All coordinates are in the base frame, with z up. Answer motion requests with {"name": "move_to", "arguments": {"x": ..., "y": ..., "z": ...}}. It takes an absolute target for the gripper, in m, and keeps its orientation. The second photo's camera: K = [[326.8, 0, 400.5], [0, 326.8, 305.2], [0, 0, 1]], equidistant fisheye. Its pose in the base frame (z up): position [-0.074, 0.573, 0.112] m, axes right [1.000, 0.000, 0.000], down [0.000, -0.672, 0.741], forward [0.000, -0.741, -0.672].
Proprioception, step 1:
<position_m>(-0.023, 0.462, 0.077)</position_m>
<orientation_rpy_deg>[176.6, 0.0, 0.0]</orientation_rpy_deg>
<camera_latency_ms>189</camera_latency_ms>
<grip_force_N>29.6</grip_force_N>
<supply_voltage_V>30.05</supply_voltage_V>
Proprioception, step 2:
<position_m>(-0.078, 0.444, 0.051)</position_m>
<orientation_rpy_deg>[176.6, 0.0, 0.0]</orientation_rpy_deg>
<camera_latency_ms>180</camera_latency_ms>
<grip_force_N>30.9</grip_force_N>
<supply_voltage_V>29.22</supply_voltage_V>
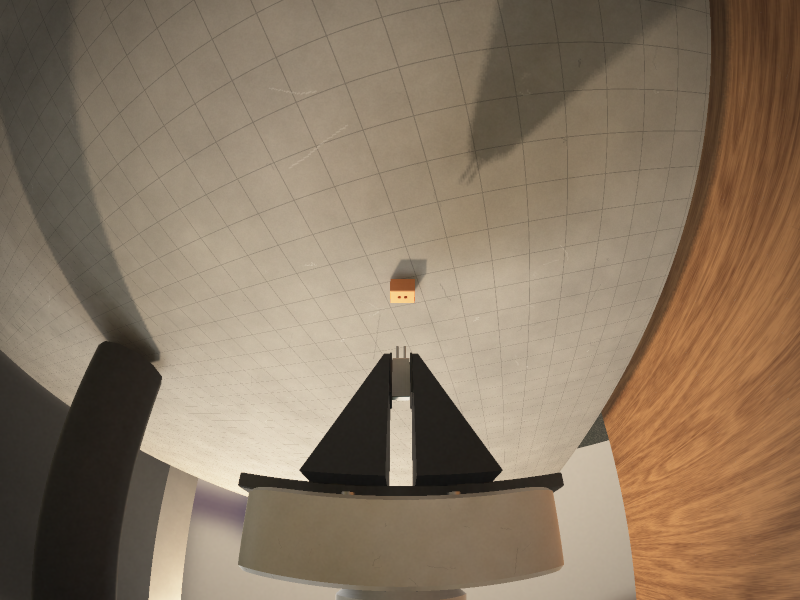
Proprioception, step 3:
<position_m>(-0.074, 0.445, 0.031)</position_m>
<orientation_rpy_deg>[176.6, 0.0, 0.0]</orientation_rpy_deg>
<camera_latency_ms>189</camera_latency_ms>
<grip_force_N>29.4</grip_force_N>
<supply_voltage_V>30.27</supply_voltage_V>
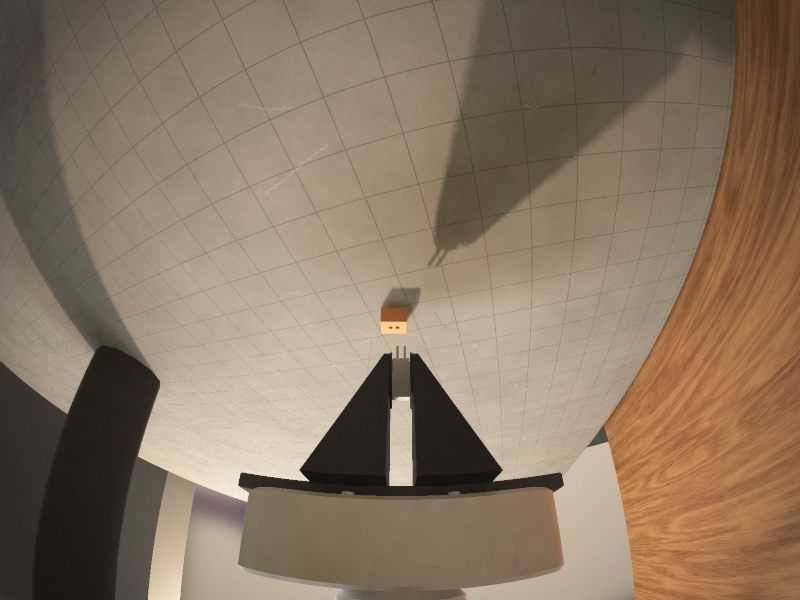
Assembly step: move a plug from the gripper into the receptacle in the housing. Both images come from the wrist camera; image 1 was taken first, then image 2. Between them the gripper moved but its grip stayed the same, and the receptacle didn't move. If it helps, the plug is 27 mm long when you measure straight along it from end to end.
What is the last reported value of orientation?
[176.6, 0.0, 0.0]
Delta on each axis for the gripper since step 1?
(-0.051, -0.017, -0.046)
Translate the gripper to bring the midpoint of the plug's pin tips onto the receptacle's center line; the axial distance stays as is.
{"name": "move_to", "arguments": {"x": -0.078, "y": 0.445, "z": 0.031}}
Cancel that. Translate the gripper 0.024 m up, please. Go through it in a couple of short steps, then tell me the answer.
Now at (-0.074, 0.445, 0.031)
Move by (0.000, 0.000, 0.024)
x: -0.074 + 0.000 = -0.074
y: 0.445 + 0.000 = 0.445
z: 0.031 + 0.024 = 0.055
So: {"name": "move_to", "arguments": {"x": -0.074, "y": 0.445, "z": 0.055}}
